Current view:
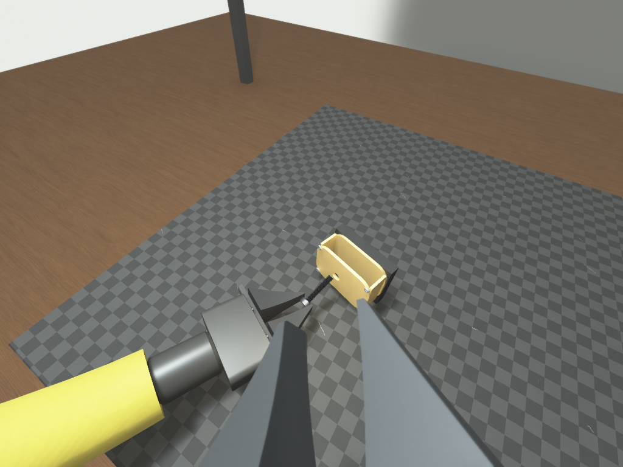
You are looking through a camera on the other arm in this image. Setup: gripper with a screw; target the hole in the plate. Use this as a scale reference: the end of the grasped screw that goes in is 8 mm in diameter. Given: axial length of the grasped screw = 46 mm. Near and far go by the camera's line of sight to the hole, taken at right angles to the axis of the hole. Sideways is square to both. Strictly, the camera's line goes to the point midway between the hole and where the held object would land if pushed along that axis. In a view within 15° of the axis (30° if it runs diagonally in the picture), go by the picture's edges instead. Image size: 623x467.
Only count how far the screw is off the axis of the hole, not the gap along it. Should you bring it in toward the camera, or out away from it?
Out away from it

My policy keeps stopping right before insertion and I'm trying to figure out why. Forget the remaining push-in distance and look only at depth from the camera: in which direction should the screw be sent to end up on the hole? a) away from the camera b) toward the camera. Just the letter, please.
a

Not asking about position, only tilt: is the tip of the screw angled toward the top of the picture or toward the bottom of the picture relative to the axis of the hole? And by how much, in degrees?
7° up

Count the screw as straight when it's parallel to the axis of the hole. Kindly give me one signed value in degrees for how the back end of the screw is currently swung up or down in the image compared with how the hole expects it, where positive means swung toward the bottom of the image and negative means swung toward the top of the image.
+7°

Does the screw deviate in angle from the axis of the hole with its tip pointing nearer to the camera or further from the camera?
Nearer

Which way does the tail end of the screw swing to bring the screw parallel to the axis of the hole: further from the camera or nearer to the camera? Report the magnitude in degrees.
19° nearer
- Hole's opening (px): (335, 276)
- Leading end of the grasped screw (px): (331, 276)
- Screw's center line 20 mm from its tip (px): (319, 288)
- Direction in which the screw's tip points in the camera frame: [0.71, -0.69, 0.14]
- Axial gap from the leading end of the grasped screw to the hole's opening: 9 mm
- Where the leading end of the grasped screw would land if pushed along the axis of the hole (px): (336, 272)
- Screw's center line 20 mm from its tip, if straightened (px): (318, 286)
